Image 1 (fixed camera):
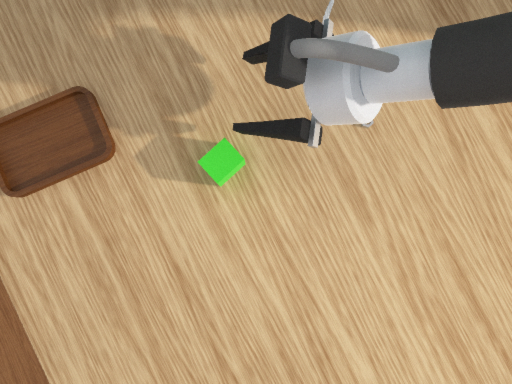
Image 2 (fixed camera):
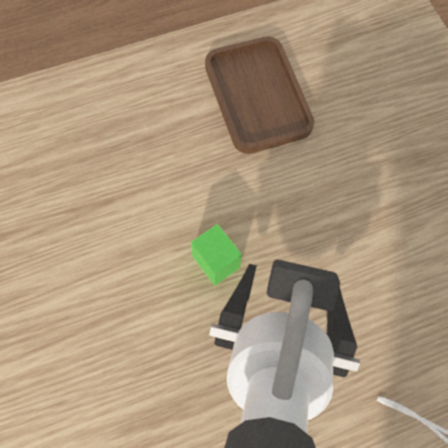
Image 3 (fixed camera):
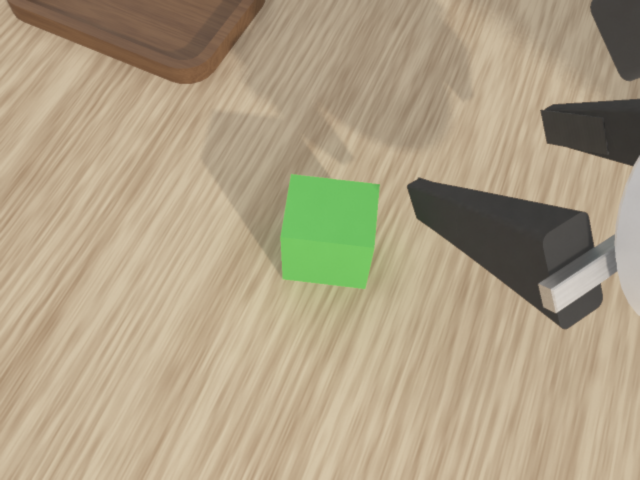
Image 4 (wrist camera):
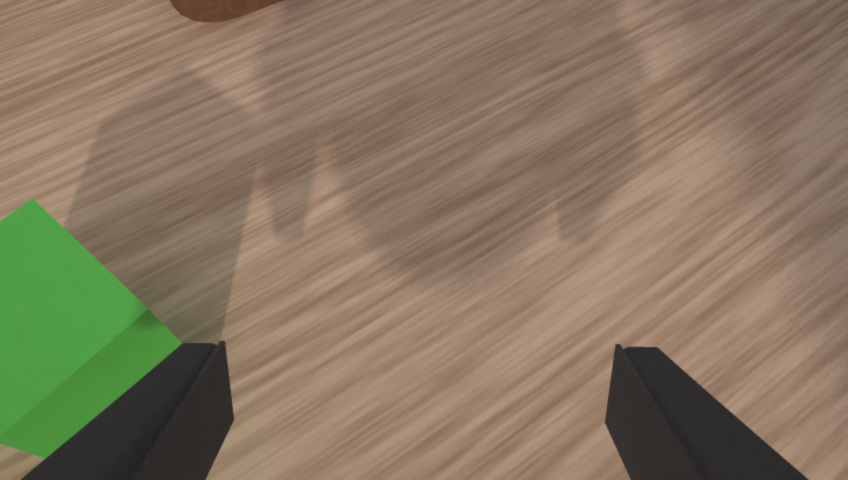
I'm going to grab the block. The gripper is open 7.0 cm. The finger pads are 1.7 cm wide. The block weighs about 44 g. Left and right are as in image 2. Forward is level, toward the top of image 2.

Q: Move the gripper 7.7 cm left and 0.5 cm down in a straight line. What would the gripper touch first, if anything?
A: The block
